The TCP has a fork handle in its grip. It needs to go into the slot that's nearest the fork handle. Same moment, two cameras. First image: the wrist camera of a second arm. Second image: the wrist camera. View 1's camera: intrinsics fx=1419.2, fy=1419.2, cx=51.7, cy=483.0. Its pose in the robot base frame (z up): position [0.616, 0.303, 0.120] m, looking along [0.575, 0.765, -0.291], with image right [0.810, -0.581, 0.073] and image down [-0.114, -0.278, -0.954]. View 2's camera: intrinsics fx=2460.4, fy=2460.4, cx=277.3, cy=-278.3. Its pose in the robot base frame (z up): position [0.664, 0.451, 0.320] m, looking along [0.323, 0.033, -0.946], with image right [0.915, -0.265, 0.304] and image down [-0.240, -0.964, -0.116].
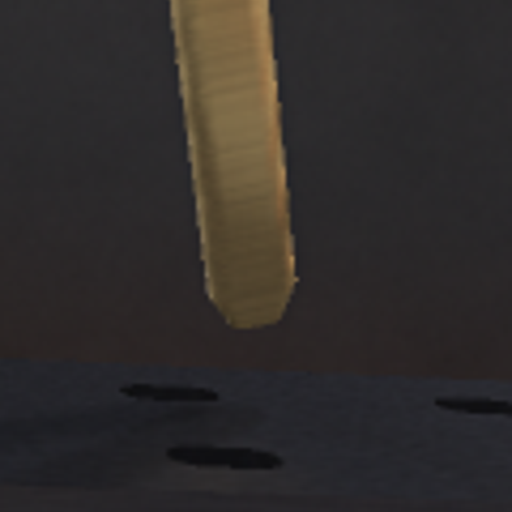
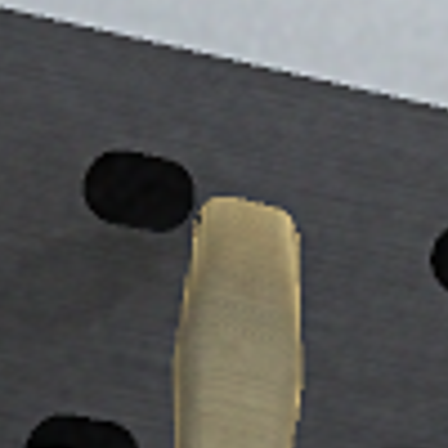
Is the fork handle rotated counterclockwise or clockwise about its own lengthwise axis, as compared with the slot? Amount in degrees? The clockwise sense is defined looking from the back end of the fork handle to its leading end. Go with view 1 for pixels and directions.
Clockwise, 0.3 degrees
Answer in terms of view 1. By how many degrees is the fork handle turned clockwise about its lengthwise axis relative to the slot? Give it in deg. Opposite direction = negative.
0.3
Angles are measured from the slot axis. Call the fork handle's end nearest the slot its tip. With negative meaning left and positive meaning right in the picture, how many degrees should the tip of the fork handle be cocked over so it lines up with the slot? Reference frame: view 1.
-12.3°
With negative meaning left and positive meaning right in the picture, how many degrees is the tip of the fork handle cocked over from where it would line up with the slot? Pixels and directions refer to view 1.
12.3°
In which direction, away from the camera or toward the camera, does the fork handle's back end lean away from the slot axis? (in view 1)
Toward
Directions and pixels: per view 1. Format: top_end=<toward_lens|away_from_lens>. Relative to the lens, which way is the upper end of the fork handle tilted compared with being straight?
top_end=toward_lens
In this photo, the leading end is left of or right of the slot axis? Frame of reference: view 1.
Right
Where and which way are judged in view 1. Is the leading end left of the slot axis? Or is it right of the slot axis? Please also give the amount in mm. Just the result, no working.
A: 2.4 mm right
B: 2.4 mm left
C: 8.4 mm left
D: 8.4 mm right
D
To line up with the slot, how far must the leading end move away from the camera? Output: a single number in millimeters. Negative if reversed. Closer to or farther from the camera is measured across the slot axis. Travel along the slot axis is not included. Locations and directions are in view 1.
-1.6
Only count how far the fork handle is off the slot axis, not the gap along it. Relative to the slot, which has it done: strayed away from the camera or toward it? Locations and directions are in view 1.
away
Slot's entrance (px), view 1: [170, 393]
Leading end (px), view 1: [255, 320]
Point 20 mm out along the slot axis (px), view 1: [188, 210]
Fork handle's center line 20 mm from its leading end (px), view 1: [235, 142]
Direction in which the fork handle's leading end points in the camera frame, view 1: [0.17, 0.86, 0.49]
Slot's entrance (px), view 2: [139, 191]
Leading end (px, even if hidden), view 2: [246, 221]
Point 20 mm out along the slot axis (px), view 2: [195, 205]
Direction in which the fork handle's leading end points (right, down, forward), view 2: [0.00, 0.00, 1.00]
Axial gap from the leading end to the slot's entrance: 8.7 mm
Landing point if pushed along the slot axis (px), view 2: [220, 214]
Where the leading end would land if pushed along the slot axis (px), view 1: [246, 397]
